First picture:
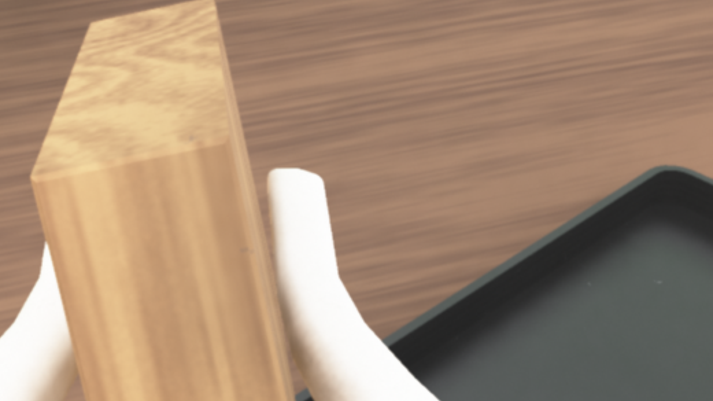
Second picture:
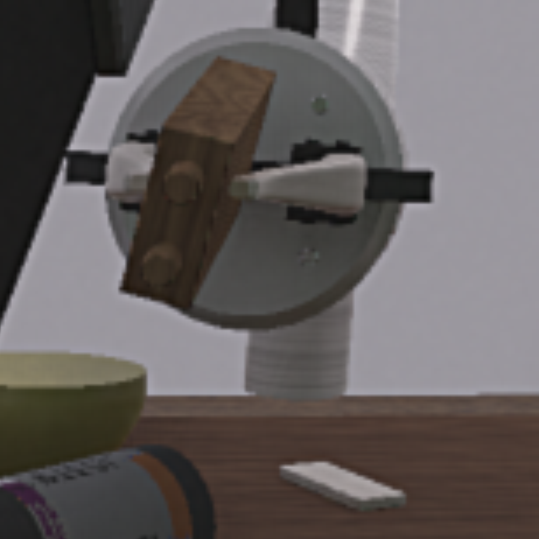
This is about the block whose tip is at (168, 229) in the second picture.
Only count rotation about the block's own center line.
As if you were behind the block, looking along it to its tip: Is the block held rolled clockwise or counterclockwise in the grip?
counterclockwise

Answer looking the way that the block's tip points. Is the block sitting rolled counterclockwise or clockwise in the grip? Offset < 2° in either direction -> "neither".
counterclockwise
